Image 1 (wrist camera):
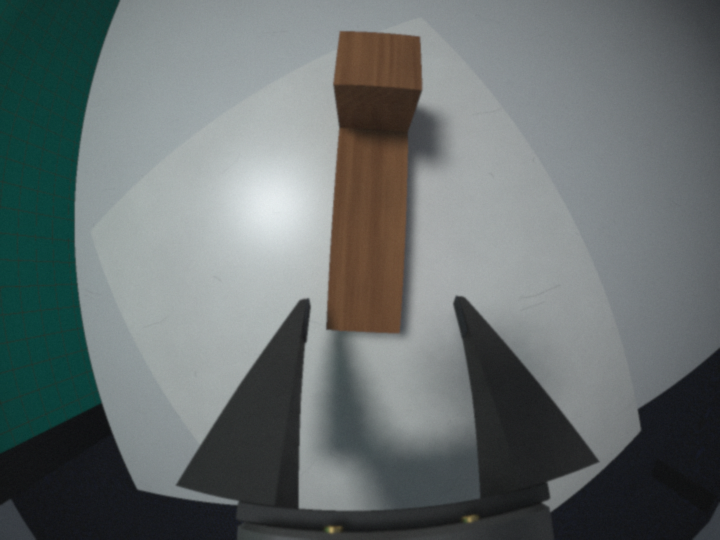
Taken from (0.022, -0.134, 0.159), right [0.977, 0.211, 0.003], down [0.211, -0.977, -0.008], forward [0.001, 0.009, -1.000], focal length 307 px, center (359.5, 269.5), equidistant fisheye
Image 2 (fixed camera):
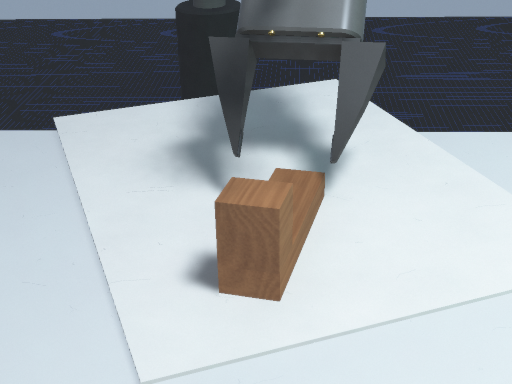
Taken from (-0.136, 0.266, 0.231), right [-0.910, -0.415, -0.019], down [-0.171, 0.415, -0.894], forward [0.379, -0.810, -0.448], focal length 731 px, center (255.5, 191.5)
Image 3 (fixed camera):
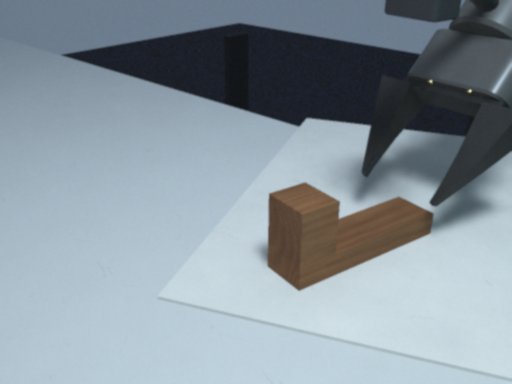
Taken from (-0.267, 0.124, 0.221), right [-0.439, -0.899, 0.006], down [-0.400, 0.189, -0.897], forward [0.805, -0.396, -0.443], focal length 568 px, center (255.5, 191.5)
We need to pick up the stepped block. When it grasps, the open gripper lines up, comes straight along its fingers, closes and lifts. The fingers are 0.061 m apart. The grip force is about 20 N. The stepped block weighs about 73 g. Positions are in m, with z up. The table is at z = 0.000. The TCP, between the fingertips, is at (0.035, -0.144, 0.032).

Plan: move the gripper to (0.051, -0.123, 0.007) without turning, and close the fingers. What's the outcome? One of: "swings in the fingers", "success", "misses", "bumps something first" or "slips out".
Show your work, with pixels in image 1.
Open fingertips: (359, 264) and (476, 263)
Their height above the table: 0.007 m
Way in: a finger hits the stepped block at (358, 292).
Answer: bumps something first

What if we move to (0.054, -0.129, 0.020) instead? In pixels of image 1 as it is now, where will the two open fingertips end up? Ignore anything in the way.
(363, 276) and (489, 274)

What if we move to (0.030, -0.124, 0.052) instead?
(299, 248) and (468, 247)

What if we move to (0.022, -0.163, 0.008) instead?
(287, 328) and (407, 327)
